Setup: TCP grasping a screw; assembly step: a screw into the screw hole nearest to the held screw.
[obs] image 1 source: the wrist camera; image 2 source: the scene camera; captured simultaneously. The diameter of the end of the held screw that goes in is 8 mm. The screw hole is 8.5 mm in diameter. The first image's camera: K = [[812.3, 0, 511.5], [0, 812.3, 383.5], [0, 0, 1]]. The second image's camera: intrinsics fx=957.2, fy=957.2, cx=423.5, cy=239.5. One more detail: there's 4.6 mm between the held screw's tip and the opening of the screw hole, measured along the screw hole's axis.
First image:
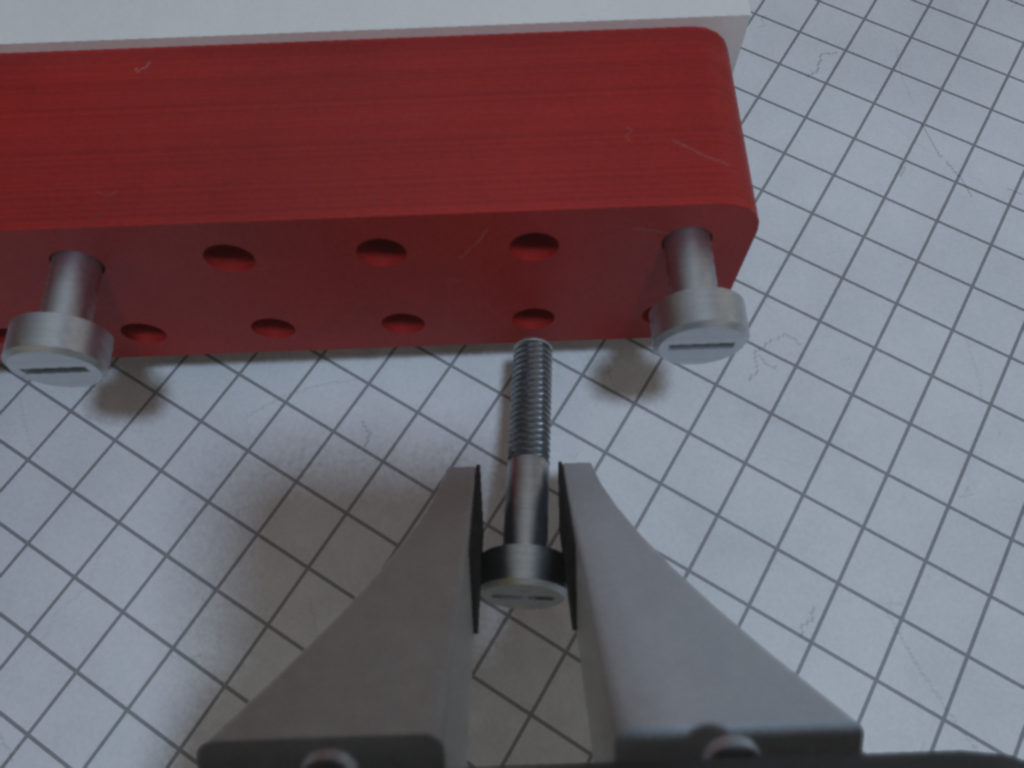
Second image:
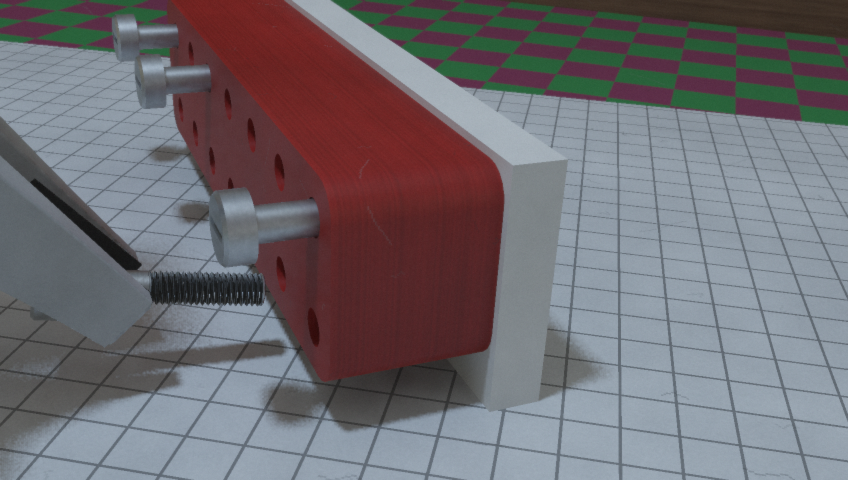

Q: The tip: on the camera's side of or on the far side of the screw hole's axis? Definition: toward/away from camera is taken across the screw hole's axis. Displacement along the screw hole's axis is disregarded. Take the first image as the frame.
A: Far side
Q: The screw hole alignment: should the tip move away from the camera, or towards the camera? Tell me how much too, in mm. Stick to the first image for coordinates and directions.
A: Towards, 3.6 mm
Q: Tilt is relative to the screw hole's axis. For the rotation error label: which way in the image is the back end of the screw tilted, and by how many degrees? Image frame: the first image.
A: Left, 4°
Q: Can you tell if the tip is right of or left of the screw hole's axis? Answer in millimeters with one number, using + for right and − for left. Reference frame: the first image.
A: -0.3
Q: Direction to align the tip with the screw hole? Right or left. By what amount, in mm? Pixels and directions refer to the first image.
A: Right, 0.3 mm
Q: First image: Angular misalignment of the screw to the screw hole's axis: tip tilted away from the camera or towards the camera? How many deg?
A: Away, 9°
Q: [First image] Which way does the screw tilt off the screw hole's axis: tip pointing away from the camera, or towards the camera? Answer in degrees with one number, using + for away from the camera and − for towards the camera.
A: 9
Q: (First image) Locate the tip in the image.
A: (533, 347)
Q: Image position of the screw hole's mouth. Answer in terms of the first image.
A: (533, 318)
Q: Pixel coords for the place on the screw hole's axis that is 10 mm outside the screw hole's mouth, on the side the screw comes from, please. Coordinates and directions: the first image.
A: (535, 364)
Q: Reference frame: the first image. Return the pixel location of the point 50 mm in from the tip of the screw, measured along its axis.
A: (523, 594)
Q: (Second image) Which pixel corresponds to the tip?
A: (262, 289)
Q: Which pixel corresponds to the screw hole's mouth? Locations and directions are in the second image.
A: (281, 274)
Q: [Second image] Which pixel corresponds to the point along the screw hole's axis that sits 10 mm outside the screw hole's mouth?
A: (239, 280)
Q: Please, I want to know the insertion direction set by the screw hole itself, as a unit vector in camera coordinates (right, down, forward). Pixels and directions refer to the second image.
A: [0.92, -0.13, 0.37]
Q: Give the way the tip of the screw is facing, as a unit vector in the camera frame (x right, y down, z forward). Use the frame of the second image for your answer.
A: [0.93, 0.04, 0.37]
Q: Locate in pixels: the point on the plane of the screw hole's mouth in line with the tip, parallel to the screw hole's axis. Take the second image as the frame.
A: (281, 286)
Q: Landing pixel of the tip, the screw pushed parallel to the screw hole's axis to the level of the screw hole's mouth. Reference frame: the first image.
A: (532, 327)
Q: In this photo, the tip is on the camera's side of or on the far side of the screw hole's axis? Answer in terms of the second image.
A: Far side
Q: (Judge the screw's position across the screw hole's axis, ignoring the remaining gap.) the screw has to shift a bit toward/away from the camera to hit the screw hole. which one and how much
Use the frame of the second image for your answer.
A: toward, 1.9 mm
